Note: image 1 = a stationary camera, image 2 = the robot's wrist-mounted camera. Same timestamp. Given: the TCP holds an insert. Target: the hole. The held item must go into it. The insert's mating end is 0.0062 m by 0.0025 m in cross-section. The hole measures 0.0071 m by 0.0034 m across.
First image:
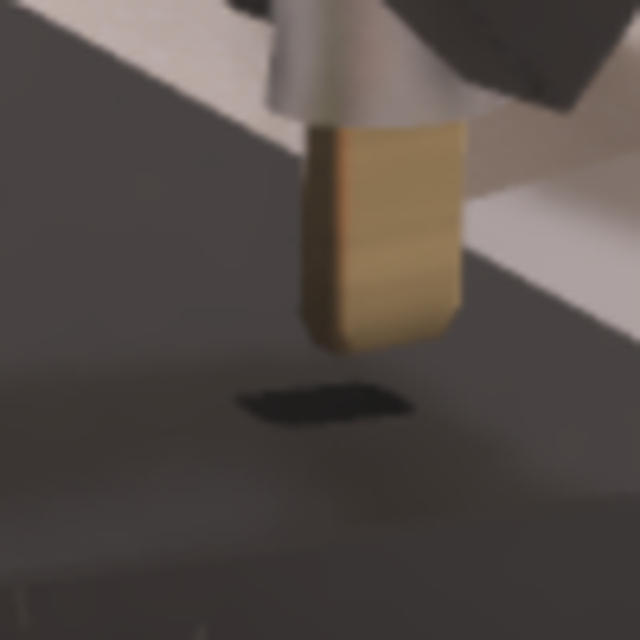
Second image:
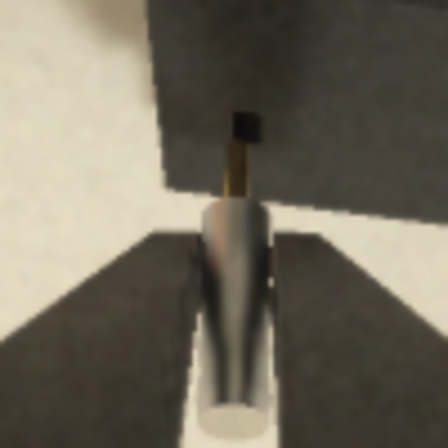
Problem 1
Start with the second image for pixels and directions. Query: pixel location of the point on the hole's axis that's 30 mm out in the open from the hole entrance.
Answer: (208, 370)
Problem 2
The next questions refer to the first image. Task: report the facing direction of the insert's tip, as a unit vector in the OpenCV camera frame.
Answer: [0.00, 0.94, 0.34]
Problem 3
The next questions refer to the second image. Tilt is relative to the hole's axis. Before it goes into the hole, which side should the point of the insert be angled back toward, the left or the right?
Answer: It should be angled back toward the right.
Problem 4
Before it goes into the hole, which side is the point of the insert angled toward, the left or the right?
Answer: It's angled toward the left.
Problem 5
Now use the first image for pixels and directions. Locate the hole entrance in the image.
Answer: (324, 404)
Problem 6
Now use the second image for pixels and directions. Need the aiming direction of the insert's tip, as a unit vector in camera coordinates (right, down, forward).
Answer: [0.05, -0.78, 0.63]
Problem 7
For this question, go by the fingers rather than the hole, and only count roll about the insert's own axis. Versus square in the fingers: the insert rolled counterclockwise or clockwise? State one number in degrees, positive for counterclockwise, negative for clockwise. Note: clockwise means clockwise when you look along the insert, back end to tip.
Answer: 0
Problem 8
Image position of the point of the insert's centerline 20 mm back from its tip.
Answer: (235, 306)
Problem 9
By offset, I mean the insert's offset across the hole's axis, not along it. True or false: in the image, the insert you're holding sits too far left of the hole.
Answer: True
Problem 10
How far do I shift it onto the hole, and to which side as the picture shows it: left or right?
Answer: 0.8 mm to the right
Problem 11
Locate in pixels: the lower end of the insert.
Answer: (236, 153)
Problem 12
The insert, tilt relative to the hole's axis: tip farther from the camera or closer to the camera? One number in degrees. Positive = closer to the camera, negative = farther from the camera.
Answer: -5
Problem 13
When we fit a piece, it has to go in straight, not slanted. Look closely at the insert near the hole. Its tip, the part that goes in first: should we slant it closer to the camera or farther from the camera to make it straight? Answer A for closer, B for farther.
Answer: A
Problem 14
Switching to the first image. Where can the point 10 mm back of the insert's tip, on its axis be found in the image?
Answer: (386, 72)
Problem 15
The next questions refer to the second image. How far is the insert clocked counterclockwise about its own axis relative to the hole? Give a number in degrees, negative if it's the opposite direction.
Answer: 0
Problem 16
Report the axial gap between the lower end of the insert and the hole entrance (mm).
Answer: 2.7
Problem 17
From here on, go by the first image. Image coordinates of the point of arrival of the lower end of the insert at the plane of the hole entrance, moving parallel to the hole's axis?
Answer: (367, 409)
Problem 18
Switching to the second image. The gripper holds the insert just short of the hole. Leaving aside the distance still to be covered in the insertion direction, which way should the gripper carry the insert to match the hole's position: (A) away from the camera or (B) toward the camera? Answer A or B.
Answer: B
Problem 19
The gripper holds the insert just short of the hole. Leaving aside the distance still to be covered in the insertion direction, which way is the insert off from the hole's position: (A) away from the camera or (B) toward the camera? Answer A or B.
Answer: A
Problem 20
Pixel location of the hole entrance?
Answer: (247, 128)
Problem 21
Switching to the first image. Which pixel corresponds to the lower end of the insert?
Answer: (379, 339)
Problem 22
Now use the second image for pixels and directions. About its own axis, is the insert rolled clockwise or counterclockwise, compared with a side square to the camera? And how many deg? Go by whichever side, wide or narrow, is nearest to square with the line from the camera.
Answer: Hard to tell from this view: probably between 9° clockwise and 29° counterclockwise. A closer look or another angle would help.
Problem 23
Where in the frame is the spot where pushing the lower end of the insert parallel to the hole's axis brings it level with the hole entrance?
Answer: (240, 133)
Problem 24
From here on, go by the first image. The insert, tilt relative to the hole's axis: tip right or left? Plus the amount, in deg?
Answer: 8° right
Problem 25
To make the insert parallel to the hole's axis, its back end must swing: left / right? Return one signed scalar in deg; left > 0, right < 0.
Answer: -8
